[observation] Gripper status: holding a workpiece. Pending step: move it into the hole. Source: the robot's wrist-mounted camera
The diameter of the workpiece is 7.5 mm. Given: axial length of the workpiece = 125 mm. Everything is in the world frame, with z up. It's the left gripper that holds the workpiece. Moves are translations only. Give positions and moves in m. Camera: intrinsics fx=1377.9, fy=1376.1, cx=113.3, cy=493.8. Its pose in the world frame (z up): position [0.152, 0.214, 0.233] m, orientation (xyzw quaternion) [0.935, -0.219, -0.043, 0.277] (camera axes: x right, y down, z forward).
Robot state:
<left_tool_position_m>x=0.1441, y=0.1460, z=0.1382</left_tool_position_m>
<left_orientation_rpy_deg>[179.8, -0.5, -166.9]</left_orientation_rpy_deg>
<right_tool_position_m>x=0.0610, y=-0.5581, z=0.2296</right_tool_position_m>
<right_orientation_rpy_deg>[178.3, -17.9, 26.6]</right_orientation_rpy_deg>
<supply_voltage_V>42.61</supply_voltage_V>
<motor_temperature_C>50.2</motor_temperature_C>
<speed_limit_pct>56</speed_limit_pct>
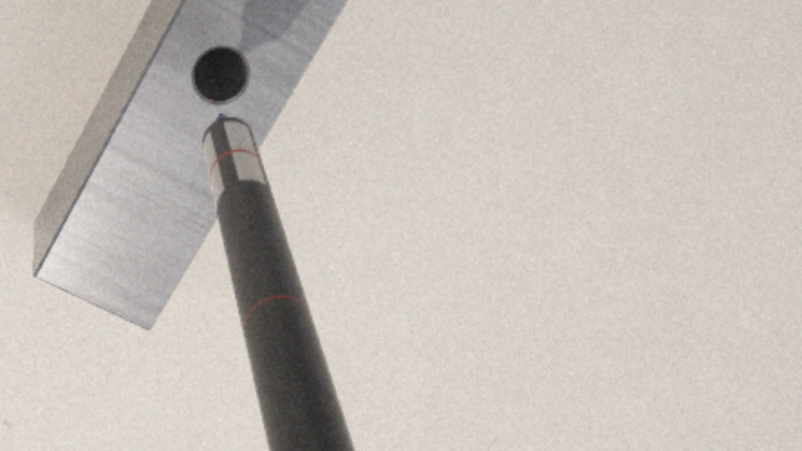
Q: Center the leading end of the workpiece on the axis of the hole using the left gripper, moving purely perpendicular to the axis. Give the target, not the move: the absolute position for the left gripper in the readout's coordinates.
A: x=0.1463, y=0.1476, z=0.1382
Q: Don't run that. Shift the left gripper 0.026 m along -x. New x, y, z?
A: x=0.1181, y=0.1460, z=0.1382
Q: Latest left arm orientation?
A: [179.8, -0.5, -166.9]
